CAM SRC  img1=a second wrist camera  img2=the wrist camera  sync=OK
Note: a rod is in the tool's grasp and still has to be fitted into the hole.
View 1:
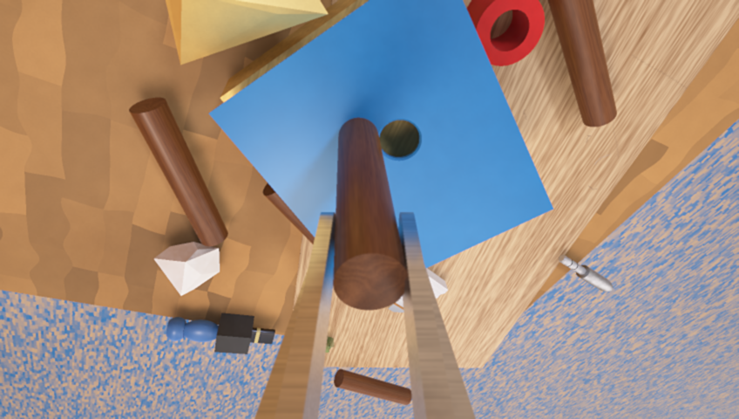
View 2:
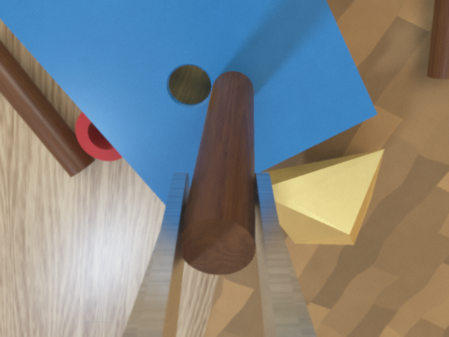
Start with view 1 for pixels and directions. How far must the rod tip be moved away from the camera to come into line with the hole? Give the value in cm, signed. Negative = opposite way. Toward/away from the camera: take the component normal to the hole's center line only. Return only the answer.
0.32

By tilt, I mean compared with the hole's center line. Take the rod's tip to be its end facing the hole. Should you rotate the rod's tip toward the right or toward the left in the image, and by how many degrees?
Toward the right, 3°

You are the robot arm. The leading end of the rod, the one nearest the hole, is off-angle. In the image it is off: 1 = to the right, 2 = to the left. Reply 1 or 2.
2

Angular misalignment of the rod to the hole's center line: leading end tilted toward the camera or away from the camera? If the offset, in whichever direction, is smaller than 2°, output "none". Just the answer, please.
none

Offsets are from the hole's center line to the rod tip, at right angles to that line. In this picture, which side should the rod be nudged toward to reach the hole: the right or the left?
It should be nudged toward the right.
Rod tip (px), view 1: [358, 137]
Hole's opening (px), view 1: [399, 140]
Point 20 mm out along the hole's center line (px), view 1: [403, 159]
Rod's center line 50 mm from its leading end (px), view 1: [363, 196]
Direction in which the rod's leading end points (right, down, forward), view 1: [-0.06, -0.52, 0.85]
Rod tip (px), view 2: [232, 91]
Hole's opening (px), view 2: [189, 86]
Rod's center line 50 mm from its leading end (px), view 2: [226, 154]
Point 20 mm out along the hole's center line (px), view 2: [185, 107]
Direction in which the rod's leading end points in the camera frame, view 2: [0.06, -0.55, 0.84]
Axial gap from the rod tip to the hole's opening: 0.05 cm
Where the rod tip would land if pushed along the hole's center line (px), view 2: [232, 90]
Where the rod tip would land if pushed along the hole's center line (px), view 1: [358, 136]
